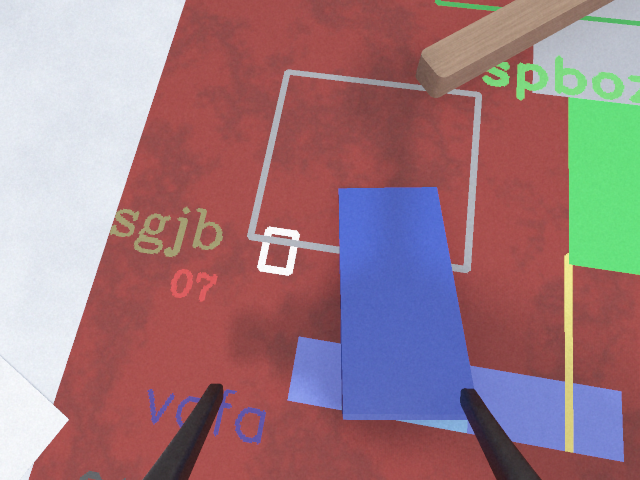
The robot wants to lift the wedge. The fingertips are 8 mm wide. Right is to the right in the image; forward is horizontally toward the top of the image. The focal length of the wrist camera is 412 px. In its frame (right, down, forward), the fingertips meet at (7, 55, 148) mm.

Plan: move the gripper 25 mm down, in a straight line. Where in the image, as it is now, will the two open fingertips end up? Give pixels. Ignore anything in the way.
(238, 387) and (442, 391)

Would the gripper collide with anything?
Yes.

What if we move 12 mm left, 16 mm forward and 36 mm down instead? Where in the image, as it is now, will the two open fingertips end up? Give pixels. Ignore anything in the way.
(219, 350) and (405, 353)

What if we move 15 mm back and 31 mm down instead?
(239, 423) and (442, 428)
